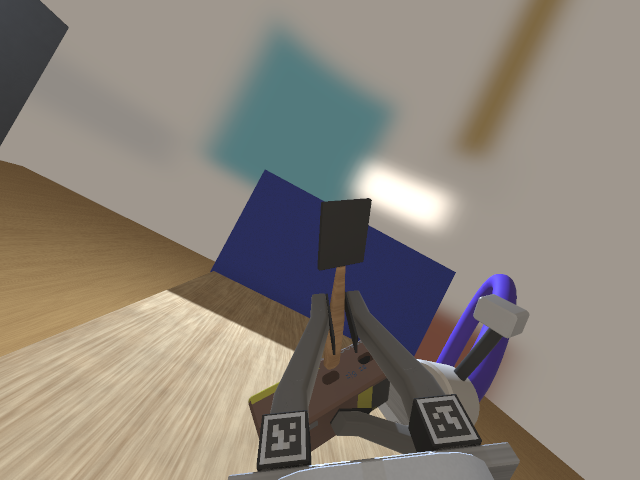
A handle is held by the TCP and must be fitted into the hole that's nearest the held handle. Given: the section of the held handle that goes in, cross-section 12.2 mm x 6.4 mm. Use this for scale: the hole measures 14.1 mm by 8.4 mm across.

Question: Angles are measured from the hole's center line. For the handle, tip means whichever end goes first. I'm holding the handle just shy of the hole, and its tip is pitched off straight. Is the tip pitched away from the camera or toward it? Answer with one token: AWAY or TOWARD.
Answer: TOWARD
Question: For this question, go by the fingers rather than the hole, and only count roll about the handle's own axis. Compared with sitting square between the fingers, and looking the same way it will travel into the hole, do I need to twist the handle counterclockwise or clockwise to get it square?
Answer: clockwise
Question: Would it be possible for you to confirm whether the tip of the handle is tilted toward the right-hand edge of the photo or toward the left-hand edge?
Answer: It is tilted toward the left-hand edge.
